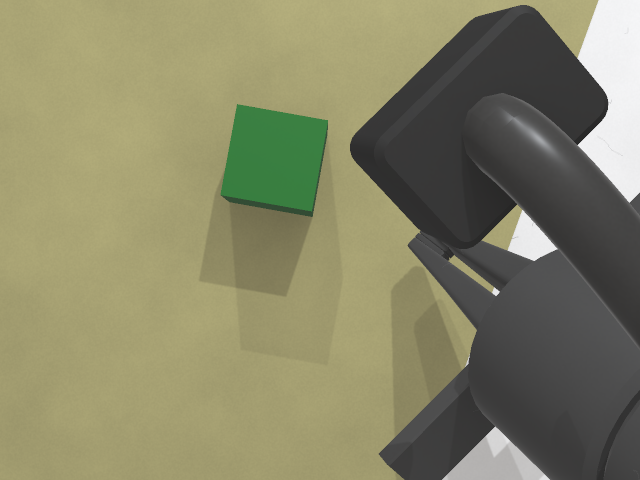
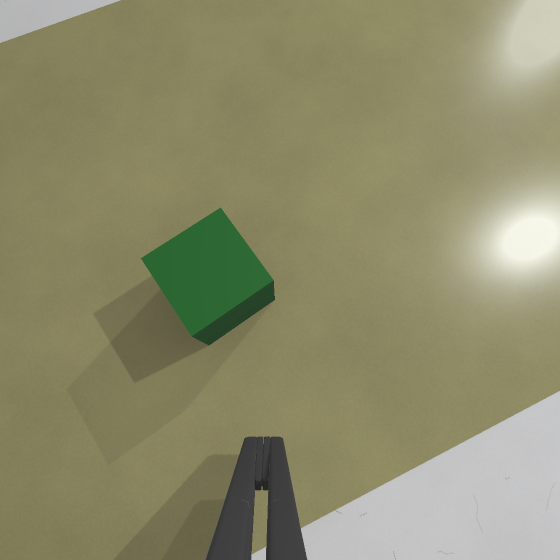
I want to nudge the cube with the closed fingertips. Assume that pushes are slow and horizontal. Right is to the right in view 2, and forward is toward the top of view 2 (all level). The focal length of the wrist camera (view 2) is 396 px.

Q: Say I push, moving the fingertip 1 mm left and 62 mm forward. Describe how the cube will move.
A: It slides, and turns counterclockwise by about 35° (seen from above).

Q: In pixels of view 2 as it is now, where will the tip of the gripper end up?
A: (263, 258)

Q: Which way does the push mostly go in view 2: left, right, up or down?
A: up
